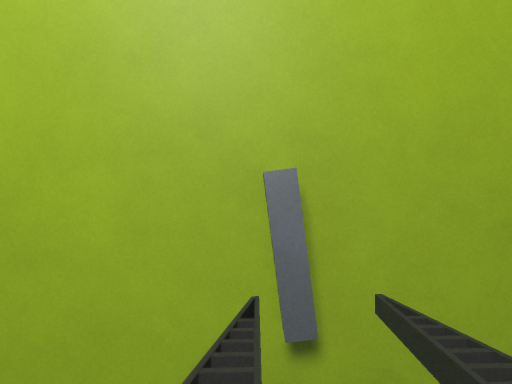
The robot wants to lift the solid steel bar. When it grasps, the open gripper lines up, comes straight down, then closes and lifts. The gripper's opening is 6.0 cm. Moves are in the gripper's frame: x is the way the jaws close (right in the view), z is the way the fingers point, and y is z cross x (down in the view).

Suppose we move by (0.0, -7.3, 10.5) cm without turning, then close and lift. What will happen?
It swings in the fingers, since they grip too far from its center of mass.

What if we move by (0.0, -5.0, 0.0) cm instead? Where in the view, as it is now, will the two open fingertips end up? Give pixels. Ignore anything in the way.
(257, 208) and (373, 206)

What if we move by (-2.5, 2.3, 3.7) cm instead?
(221, 317) and (312, 316)

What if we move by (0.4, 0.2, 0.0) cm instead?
(267, 308) and (383, 306)

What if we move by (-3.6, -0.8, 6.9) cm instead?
(210, 258) and (288, 256)

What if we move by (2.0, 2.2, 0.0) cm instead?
(298, 346) and (413, 344)

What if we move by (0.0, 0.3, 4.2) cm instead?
(258, 283) and (347, 282)

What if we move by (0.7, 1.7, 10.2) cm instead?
(266, 275) and (334, 274)

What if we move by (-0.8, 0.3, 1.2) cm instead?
(244, 301) and (351, 300)
